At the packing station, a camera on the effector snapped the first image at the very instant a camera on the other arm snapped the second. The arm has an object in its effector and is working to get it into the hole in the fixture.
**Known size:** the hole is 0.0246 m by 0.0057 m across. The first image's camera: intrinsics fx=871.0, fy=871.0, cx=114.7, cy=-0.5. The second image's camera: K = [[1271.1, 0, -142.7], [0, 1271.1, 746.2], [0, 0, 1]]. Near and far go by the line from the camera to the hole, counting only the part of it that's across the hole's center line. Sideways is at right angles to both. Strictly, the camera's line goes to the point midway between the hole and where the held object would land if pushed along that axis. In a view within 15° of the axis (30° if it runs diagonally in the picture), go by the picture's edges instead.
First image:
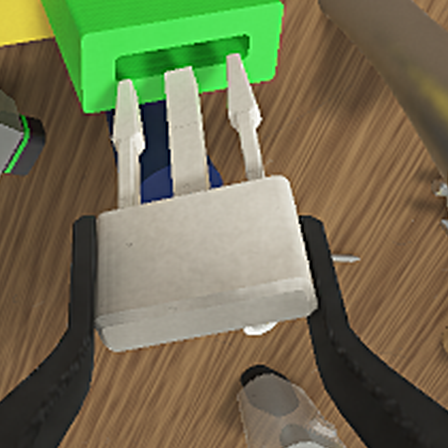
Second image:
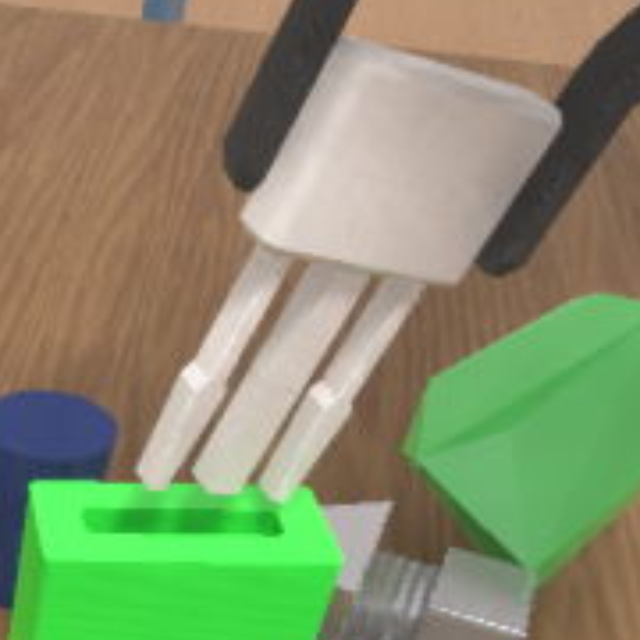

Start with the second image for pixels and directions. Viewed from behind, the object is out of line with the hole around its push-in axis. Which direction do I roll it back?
Clockwise

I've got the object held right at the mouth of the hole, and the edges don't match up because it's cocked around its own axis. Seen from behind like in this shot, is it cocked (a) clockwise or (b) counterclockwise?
b

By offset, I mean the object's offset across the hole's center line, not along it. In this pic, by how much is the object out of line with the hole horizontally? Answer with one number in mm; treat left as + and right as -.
-2.5 mm

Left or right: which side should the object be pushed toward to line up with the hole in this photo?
left

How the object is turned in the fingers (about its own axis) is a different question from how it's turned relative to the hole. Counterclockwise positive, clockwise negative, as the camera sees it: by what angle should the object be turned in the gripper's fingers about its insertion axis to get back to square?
-17°

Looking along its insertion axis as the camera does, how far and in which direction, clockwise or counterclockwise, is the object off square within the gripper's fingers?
It's 17° counterclockwise off square in the fingers.

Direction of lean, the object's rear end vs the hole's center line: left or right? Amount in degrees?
Right, 15°

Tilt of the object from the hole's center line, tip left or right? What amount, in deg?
Left, 15°
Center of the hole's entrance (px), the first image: (183, 58)
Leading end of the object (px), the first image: (180, 76)
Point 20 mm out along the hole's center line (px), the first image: (227, 134)
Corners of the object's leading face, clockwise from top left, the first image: (117, 81), (238, 52), (244, 71), (124, 99)
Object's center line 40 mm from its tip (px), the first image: (200, 271)
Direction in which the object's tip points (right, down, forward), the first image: [0.00, -0.55, 0.84]
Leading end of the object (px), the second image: (212, 486)
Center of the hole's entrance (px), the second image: (182, 521)
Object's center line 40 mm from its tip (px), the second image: (409, 153)
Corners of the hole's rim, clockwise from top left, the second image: (79, 507), (275, 510), (287, 536), (85, 533)
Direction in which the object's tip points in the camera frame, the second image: [-0.30, 0.68, 0.67]
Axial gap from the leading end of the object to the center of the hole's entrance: 5.4 mm
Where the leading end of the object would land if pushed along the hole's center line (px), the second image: (202, 524)
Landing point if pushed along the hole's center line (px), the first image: (170, 57)
